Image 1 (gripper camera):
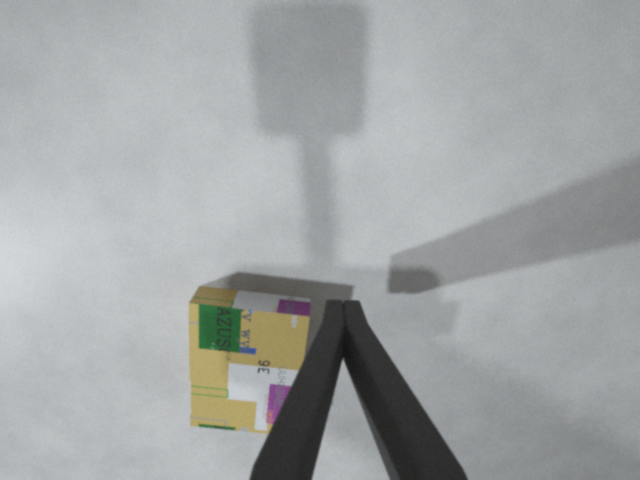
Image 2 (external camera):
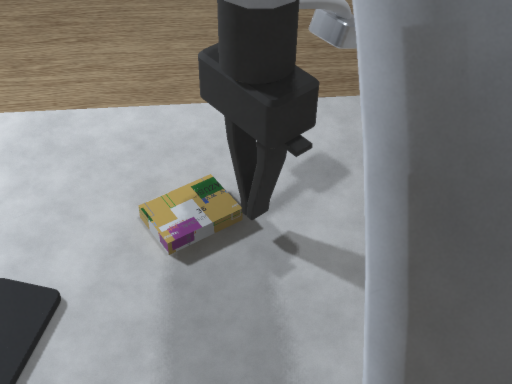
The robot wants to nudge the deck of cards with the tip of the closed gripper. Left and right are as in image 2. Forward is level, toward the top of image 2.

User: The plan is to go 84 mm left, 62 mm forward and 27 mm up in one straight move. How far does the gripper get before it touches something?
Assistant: All the way
